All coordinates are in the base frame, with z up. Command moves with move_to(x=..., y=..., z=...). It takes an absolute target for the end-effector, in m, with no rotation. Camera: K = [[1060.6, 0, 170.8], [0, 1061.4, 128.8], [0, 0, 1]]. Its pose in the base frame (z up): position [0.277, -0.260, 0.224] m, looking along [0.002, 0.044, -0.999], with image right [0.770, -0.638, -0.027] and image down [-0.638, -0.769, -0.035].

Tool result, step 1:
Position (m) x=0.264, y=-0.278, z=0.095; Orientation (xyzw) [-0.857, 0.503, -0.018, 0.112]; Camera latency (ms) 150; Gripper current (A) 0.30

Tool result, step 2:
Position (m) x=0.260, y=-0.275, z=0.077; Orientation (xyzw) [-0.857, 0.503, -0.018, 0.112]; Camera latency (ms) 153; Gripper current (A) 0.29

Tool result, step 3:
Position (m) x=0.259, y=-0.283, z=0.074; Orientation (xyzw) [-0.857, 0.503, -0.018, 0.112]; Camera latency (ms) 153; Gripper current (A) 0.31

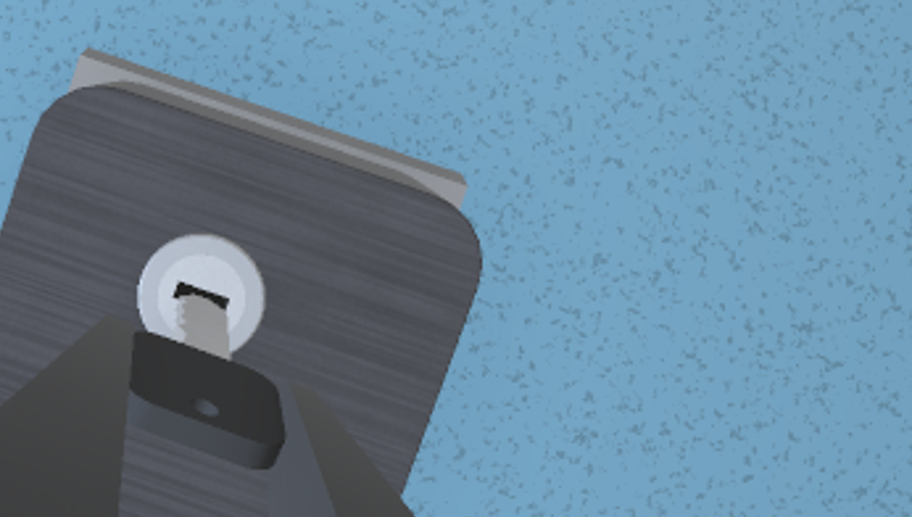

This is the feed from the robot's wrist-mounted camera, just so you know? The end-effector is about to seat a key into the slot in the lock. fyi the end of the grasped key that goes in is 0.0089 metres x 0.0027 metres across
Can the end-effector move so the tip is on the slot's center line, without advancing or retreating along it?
move_to(x=0.260, y=-0.283, z=0.074)
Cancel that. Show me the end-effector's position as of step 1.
x=0.264, y=-0.278, z=0.095
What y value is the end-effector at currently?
-0.283
